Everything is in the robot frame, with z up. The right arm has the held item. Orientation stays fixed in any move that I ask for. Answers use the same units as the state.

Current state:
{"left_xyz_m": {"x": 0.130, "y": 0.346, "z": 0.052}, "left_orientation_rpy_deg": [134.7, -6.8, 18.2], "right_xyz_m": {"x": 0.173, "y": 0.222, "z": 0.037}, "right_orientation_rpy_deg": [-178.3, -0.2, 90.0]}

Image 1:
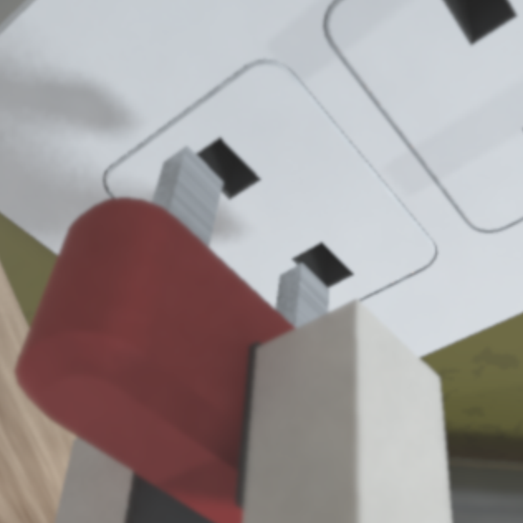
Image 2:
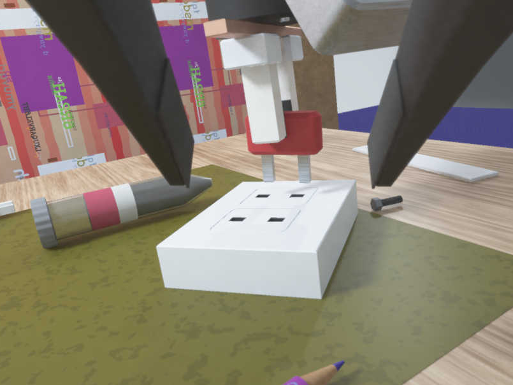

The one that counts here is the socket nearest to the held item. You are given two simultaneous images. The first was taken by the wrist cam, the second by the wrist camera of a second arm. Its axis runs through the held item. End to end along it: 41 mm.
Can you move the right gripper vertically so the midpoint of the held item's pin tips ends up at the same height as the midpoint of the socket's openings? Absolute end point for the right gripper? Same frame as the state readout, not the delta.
{"x": 0.173, "y": 0.222, "z": 0.028}
